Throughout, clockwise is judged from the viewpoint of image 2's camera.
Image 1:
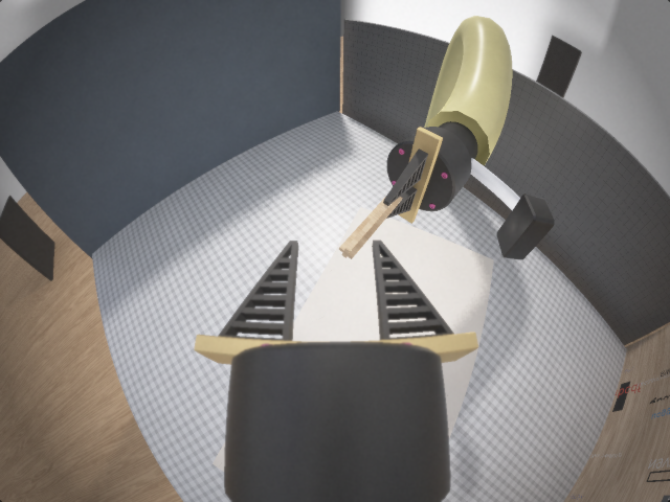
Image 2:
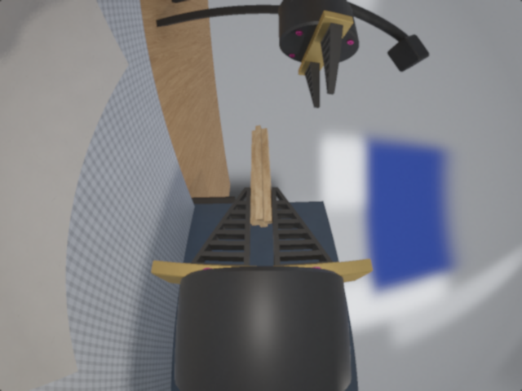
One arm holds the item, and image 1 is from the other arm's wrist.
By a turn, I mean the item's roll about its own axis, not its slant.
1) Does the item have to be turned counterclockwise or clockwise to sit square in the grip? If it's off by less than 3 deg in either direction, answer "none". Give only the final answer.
Clockwise
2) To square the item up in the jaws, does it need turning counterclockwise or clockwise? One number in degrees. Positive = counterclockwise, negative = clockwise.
-14
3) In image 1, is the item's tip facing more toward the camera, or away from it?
Toward
